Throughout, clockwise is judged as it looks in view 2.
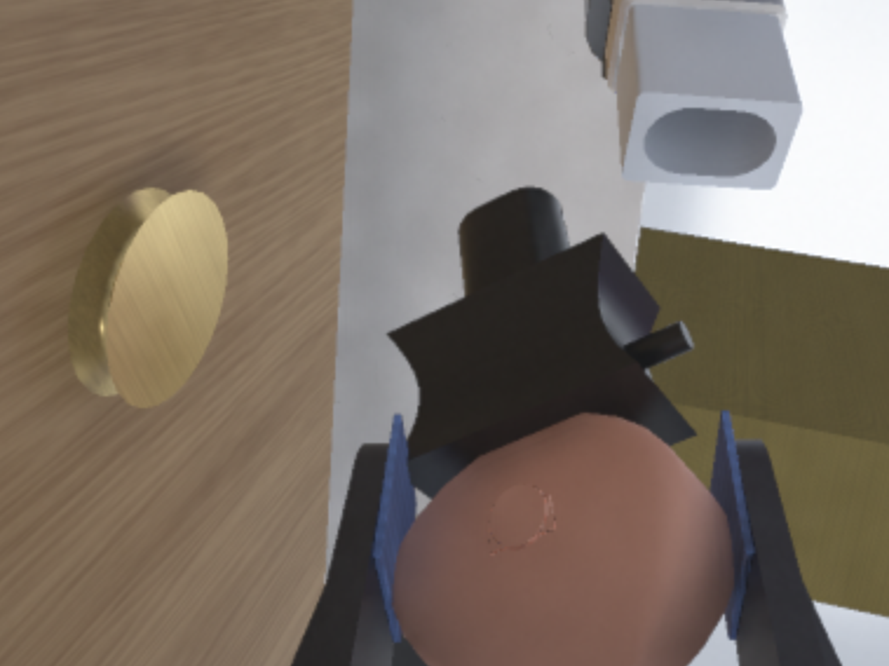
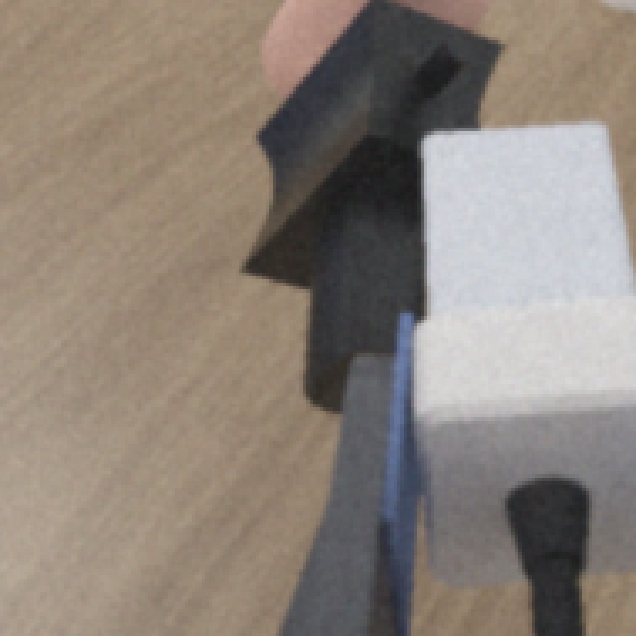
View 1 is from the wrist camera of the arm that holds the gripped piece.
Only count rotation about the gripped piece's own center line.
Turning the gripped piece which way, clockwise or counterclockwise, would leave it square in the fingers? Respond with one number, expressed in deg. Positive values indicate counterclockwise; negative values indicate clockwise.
26.8
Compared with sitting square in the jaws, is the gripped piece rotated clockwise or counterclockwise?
Clockwise
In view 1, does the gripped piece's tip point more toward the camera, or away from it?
Away
